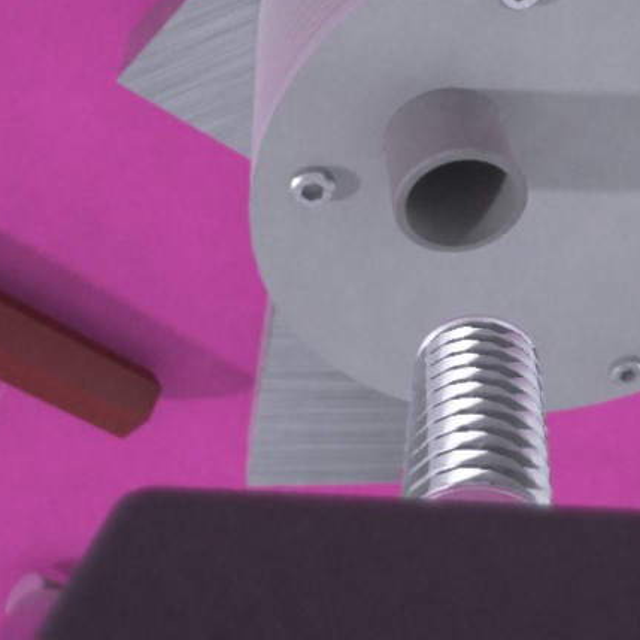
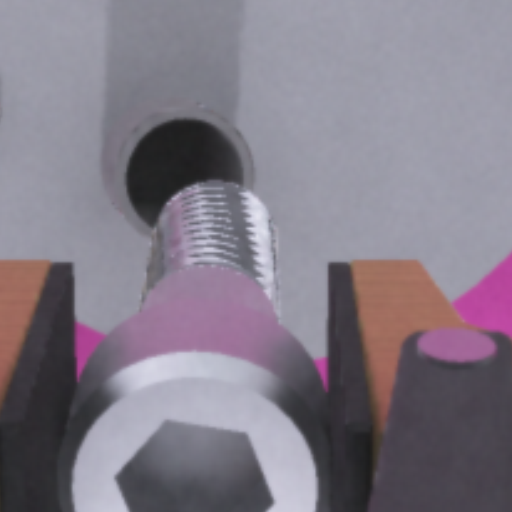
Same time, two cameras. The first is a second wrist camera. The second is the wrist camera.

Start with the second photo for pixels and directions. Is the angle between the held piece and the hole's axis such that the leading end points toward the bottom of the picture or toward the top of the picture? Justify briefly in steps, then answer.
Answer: Leading end at [215, 237]
30 mm back along its center line: [203, 383]
If it were straight, that would be at [288, 307]
The difference has a component of 75.7 px toward the bottom of the picture
At about 13.13 px/mm, that's 75.7 / 13.13 = 5.8 mm
Its tail end leans asin(5.8 / 30) = 11° that way, so its leading end points toward the top of the picture
Final answer: Up
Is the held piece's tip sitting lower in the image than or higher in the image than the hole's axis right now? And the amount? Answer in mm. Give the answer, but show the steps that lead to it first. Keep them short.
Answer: Leading end at [215, 237], hole at [185, 177]
Gap along the axis ≈ 24.0 mm
Pushed straight in, it lands at [175, 199]
Its miss has a component of 21.6 px toward the bottom of the picture
Scale that way ≈ 9.05 px/mm
Offset = 21.6 / 9.05 = 2.4 mm
Final answer: Lower, 2.4 mm
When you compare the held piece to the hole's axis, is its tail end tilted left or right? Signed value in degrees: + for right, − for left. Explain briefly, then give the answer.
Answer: Leading end at [215, 237]
30 mm back along its center line: [203, 383]
If it were straight, that would be at [288, 307]
The difference has a component of 81.6 px left
At about 12.94 px/mm, that's 81.6 / 12.94 = 6.3 mm
Its tail end leans asin(6.3 / 30) = 12° that way, so its leading end points right
Final answer: -12
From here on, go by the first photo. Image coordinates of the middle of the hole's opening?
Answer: [461, 204]
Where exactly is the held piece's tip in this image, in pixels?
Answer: [477, 364]
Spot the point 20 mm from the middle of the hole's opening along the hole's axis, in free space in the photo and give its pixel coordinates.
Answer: [493, 337]
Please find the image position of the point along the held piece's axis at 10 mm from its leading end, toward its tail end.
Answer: [476, 440]
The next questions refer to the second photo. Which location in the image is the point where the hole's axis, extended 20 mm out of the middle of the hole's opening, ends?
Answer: [218, 205]
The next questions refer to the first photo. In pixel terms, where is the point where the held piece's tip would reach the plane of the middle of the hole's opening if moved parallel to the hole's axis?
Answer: [441, 198]
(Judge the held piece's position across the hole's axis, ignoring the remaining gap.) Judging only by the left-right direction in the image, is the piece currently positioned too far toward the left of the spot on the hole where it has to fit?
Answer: Yes
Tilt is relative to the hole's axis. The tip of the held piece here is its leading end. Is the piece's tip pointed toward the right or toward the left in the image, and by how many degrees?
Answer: Toward the right, 8°
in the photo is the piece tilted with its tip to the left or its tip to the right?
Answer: right
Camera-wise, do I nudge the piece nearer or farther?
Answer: farther
